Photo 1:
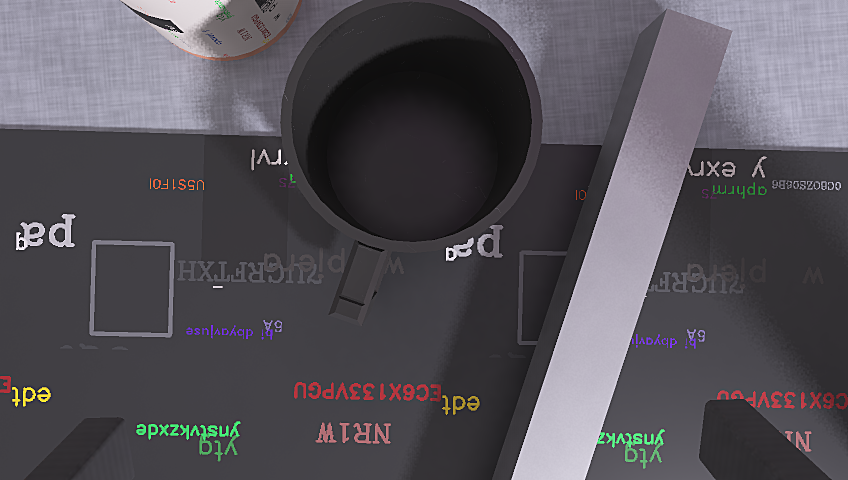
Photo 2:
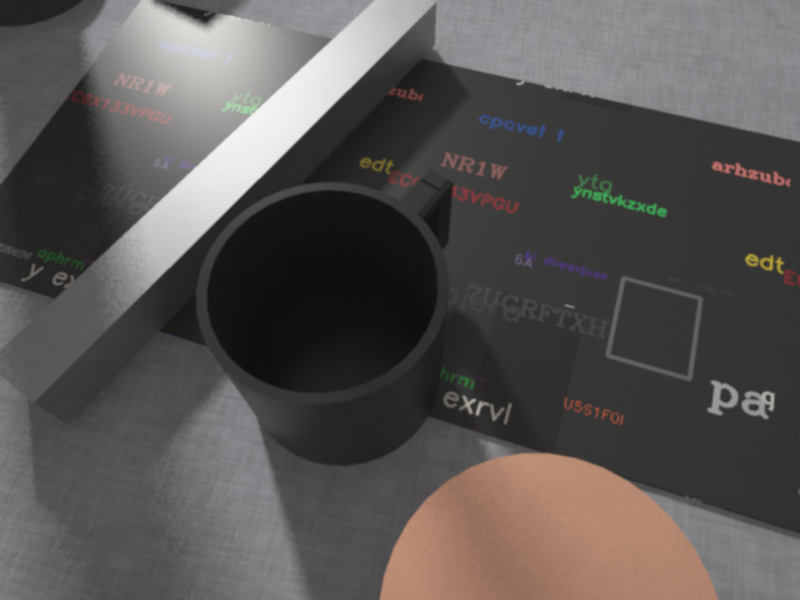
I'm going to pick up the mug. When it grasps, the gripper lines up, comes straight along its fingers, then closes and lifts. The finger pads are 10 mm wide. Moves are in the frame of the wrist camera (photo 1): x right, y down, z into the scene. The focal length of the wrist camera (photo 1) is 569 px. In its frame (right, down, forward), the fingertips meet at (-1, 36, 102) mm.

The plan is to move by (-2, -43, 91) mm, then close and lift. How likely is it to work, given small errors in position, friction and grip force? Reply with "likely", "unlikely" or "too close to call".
too close to call

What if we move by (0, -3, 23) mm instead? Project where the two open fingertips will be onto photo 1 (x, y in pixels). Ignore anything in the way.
(185, 396) and (650, 382)

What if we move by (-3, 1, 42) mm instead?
(205, 392) and (610, 381)

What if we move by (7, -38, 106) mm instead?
(300, 235) and (578, 228)
